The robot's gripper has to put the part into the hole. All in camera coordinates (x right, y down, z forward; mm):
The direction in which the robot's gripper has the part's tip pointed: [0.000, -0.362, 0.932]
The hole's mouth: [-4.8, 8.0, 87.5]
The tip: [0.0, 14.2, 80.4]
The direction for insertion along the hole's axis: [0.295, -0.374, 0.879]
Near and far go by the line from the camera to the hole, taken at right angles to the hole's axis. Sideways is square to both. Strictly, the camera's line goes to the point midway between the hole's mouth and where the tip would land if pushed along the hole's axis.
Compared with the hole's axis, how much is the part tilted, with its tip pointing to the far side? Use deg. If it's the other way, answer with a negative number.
10
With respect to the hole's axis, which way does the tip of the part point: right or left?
left
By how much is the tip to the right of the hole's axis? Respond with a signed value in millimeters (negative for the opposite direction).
7.7
